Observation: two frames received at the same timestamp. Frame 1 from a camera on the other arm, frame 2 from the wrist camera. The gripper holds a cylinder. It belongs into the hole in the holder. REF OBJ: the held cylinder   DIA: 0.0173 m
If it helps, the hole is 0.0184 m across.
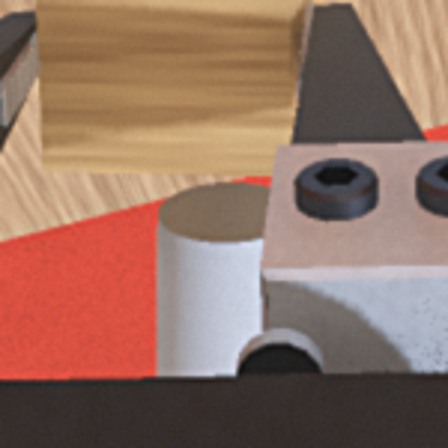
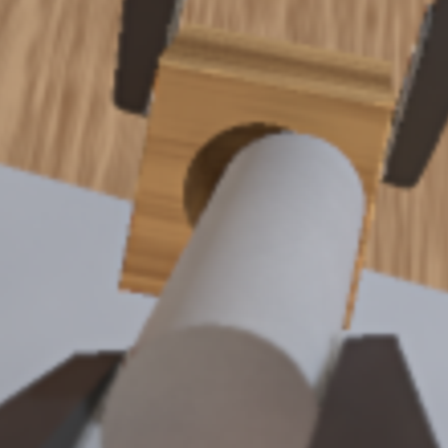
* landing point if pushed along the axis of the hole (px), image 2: [295, 184]
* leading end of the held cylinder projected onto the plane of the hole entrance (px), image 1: [226, 137]
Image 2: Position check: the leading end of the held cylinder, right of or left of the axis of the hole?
right
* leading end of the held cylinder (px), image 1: [228, 211]
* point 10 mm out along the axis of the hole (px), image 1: [198, 208]
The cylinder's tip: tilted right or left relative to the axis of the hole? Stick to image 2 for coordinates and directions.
right
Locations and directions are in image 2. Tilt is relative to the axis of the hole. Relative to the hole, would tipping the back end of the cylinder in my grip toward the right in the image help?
Yes
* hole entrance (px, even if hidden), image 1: [196, 130]
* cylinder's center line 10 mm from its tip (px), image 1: [227, 289]
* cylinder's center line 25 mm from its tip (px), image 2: [267, 271]
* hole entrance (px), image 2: [257, 195]
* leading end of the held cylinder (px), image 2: [291, 204]
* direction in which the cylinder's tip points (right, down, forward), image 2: [-0.01, -0.14, 0.99]
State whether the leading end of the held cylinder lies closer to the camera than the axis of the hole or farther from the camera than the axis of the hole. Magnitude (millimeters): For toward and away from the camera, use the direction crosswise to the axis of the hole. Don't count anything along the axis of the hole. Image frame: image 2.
2.4 mm closer
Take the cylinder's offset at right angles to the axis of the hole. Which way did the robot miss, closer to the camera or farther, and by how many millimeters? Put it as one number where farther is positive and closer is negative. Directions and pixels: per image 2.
-2.4 mm
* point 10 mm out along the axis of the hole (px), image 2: [251, 218]
